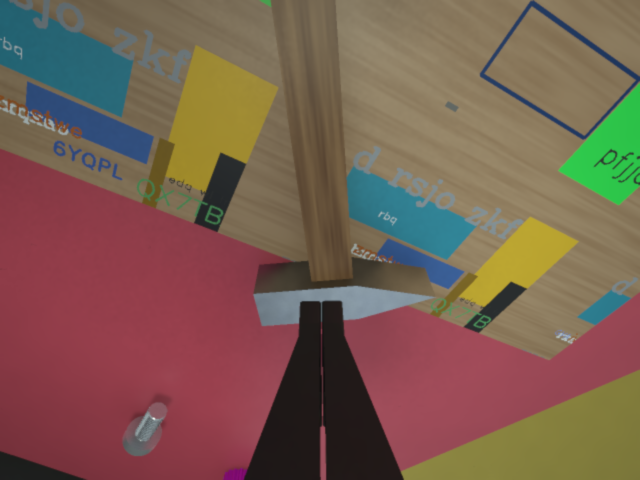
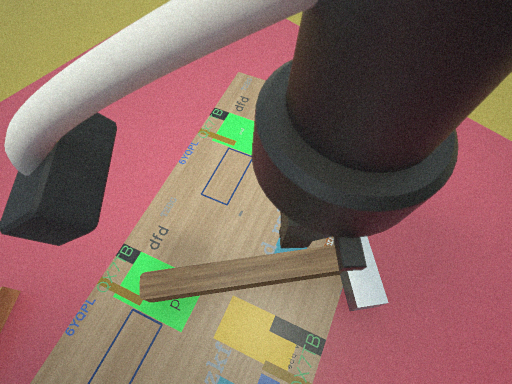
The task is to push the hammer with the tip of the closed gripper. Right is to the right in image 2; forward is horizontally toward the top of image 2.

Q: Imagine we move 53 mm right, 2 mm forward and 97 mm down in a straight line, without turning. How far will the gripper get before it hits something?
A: About 94 mm
